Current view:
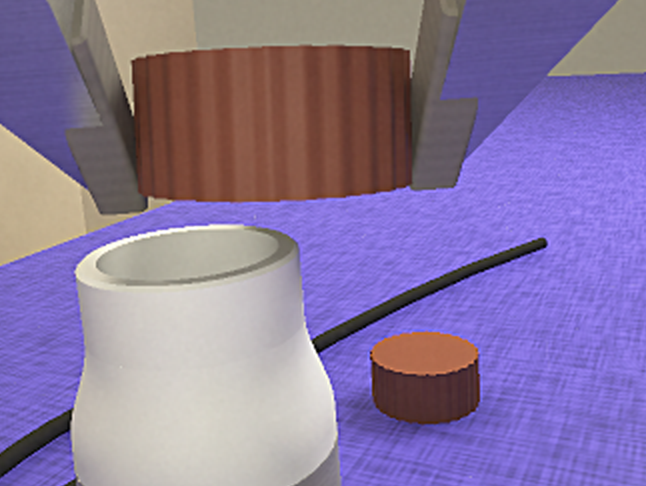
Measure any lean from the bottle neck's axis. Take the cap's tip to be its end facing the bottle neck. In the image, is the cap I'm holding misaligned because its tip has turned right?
No
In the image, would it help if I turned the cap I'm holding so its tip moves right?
Yes
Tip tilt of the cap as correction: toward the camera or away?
As correction, the tip should be tilted 5° away from the camera.
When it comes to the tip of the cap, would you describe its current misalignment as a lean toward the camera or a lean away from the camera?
Toward
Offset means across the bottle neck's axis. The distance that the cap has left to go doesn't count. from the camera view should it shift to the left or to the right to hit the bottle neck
to the left
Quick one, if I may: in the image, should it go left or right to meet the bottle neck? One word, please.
left
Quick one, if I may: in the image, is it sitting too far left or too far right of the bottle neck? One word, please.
right
